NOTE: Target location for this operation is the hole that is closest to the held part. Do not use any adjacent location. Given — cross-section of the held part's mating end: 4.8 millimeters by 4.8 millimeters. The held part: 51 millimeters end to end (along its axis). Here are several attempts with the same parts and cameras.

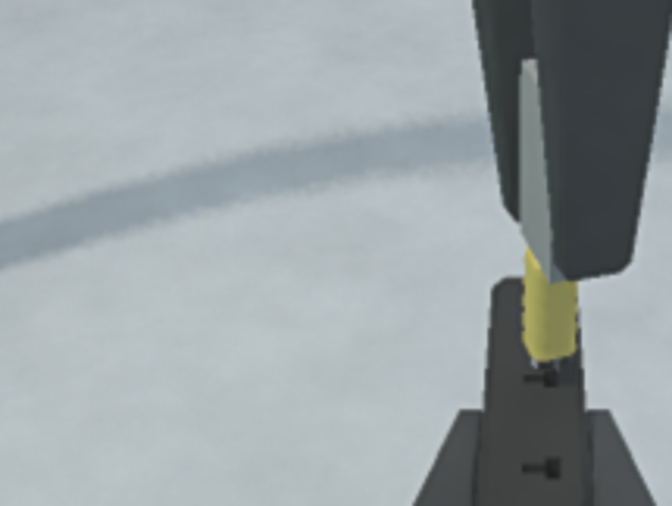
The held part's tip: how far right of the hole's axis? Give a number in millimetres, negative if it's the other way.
+1.2
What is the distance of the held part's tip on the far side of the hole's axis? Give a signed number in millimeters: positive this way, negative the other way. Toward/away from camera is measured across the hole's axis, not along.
+0.1
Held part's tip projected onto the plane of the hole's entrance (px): (548, 378)

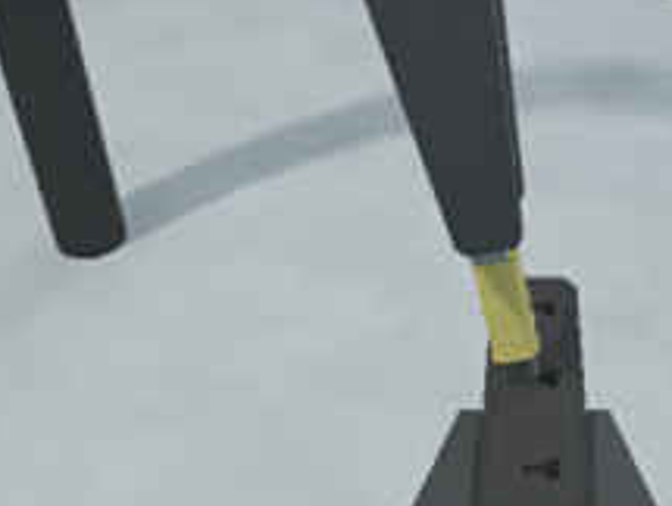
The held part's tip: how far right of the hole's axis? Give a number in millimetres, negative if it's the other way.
-3.0
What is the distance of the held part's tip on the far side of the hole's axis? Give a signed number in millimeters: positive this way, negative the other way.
-0.1
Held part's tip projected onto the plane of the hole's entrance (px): (521, 378)

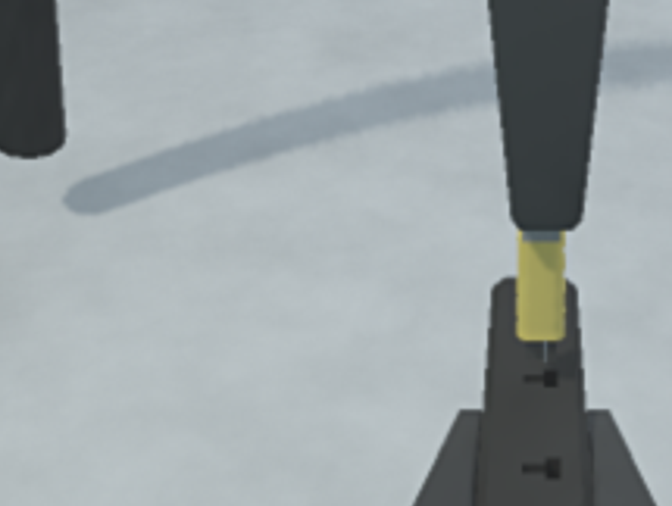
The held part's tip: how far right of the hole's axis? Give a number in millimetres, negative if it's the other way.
0.0
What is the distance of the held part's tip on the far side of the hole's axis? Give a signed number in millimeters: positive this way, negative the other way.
0.0
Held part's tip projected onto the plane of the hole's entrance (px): (540, 378)

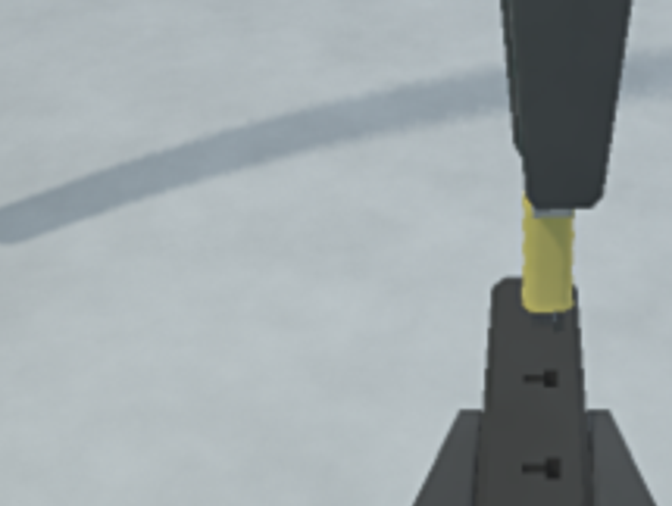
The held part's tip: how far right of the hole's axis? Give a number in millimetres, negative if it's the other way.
+0.9
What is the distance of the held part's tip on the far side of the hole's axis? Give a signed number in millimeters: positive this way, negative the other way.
-3.1
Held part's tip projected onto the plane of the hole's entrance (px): (546, 388)

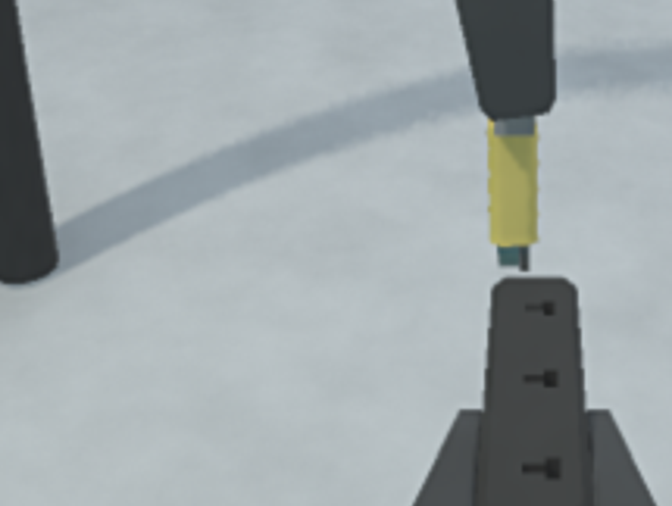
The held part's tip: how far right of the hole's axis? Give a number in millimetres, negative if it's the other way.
-4.1
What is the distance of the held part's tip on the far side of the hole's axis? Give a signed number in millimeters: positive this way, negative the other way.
-0.4
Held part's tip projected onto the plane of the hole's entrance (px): (514, 379)
